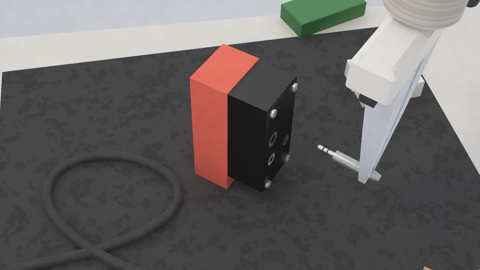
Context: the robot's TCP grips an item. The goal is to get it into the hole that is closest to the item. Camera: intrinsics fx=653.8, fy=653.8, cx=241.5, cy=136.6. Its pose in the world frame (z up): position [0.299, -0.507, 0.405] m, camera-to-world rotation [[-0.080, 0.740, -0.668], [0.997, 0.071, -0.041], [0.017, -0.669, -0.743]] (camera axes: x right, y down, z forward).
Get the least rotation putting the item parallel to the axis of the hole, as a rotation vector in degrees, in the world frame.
[2, -1, 2]

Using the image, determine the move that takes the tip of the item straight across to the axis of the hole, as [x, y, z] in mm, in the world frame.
[4.3, -2.1, -2.9]

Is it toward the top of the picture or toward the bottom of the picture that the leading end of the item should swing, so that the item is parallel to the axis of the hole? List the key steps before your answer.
Leading end at (317, 146)
50 mm back along its center line: (379, 178)
If it were straight, that would be at (381, 175)
The difference has a component of 4.3 px toward the bottom of the picture
At about 1.43 px/mm, that's 4.3 / 1.43 = 3.0 mm
Its tail end leans asin(3.0 / 50) = 3° that way, so its leading end points toward the top of the picture
So: Down

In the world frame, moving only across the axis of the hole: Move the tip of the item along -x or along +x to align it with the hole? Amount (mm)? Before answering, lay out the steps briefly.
Move toward the bottom of the picture ≈ 5.6 mm, along [0.69, -0.35, -0.64]
Move to the far side ≈ -0.8 mm, along [-0.57, 0.29, -0.77]
x: 5.6 × 0.69 + -0.8 × -0.57 = 4.3 mm
So: +x, 4.3 mm
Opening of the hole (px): (285, 140)
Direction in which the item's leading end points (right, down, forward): [-0.83, -0.45, 0.33]
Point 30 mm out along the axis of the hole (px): (322, 156)
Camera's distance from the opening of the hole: 48.3 cm
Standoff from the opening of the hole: 23.8 mm
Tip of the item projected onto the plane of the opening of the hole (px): (289, 133)
